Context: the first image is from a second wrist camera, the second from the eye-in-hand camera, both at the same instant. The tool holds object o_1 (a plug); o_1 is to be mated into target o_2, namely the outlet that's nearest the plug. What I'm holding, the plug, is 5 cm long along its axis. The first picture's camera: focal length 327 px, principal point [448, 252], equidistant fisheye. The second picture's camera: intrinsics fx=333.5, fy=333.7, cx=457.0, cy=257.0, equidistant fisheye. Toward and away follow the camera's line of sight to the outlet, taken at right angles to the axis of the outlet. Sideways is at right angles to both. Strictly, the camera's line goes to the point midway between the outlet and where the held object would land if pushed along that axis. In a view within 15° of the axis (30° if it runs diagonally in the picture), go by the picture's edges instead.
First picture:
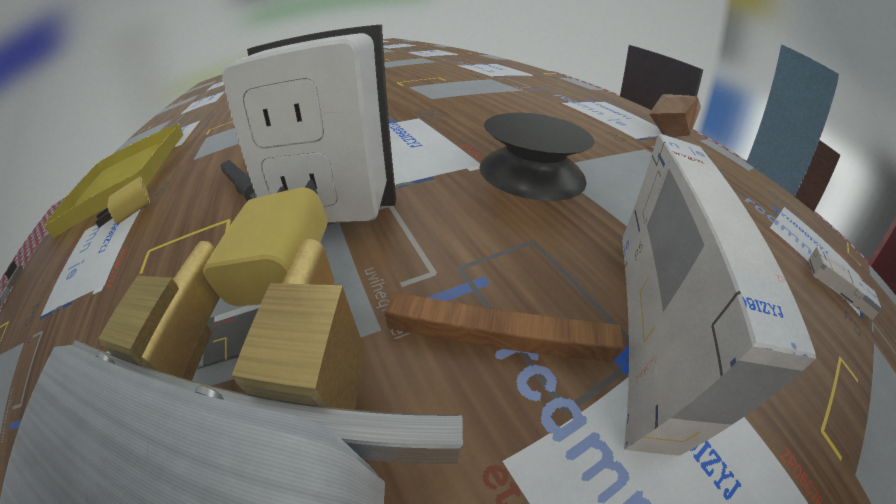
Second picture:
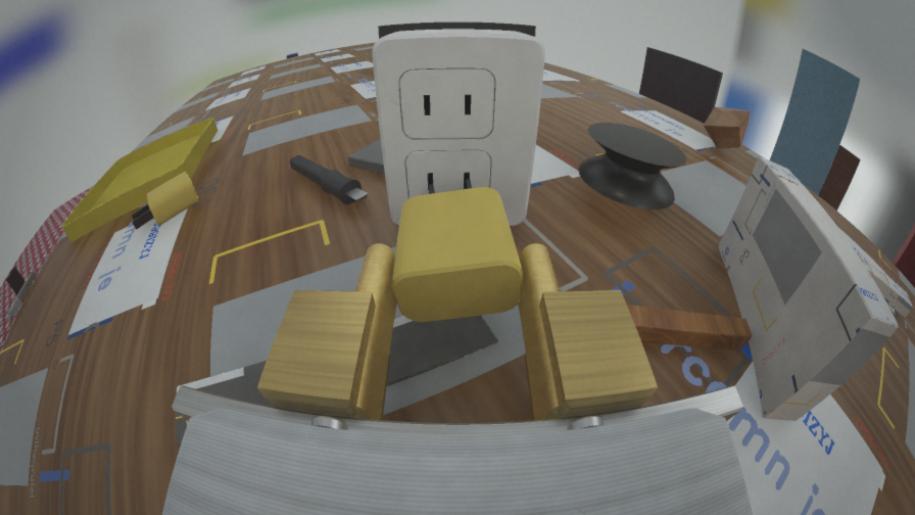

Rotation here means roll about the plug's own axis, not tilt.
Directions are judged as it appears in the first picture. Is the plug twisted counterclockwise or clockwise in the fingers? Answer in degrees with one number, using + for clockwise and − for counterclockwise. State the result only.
-7
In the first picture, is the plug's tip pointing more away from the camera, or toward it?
Away
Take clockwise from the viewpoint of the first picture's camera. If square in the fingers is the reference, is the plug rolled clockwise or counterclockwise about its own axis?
Counterclockwise
